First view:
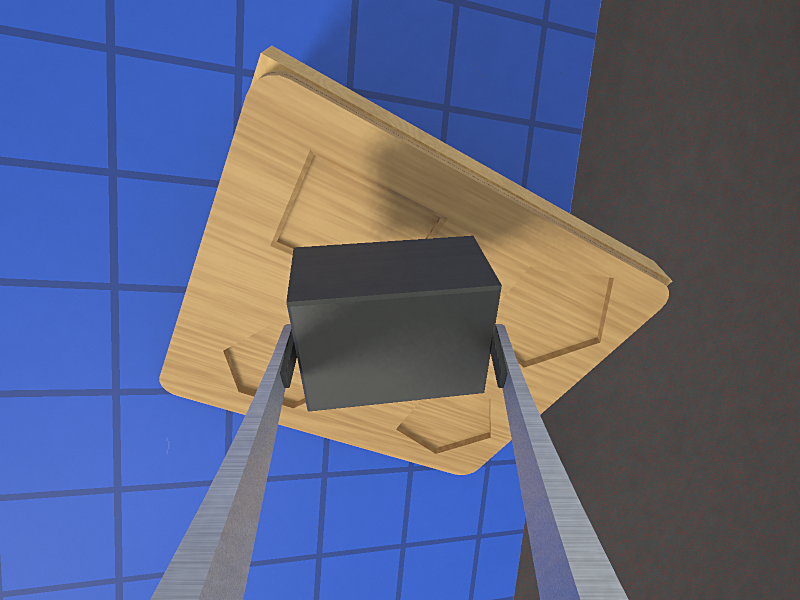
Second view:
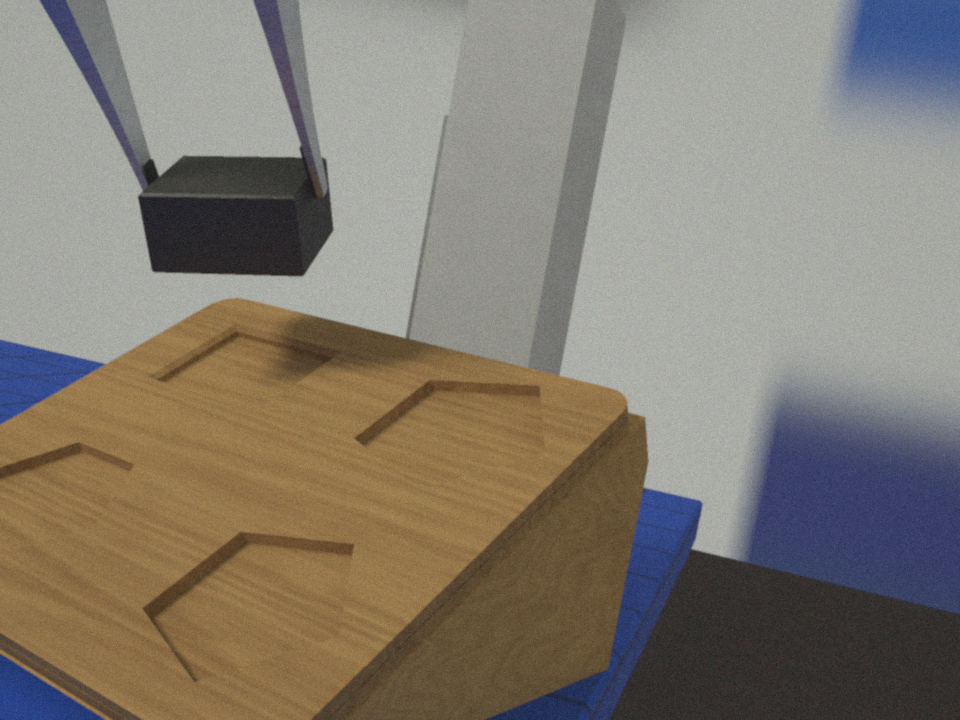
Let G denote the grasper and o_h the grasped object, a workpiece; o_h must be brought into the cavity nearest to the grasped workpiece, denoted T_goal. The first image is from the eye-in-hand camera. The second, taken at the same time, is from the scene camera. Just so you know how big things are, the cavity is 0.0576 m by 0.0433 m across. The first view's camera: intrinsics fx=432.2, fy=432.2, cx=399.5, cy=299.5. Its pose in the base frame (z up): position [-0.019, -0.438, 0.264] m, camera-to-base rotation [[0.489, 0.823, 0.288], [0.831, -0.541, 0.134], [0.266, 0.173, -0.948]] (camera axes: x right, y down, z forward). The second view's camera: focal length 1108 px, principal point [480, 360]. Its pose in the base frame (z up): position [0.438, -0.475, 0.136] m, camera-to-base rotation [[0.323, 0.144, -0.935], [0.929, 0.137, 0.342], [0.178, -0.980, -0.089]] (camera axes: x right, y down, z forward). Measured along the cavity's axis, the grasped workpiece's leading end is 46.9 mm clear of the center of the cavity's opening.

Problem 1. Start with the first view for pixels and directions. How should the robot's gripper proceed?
Swing the workpiece's tail end 6° to the left, pivoting on its leading end. Roll it 29° clockwise, as seen from its tail end. Shift the workpiece 11.9 mm to the left and 2.3 mm away from the viewer. Then guide it straight in.

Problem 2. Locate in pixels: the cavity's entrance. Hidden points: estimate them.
[357, 232]

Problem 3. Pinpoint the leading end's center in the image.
[386, 294]

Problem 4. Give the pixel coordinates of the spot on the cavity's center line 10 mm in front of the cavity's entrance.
[356, 244]

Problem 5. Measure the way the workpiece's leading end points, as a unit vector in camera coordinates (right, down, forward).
[-0.13, -0.58, 0.80]

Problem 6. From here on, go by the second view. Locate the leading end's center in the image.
[246, 252]

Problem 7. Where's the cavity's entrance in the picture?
[244, 364]

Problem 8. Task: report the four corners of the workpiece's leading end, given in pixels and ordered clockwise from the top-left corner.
[195, 230], [330, 233], [302, 276], [155, 272]

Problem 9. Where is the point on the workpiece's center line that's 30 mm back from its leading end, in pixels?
[235, 174]

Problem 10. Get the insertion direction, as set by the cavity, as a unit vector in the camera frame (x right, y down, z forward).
[0.13, 0.86, 0.49]

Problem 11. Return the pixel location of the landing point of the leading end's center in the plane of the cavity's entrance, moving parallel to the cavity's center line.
[274, 361]

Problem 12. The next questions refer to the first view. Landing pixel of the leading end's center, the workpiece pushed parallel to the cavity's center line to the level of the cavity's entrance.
[385, 229]

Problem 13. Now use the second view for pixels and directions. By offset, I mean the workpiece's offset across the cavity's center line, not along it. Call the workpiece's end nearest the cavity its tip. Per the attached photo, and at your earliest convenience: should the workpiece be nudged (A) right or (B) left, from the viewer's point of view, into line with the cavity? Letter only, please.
B

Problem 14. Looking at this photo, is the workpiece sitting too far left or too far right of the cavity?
It's sitting too far right.
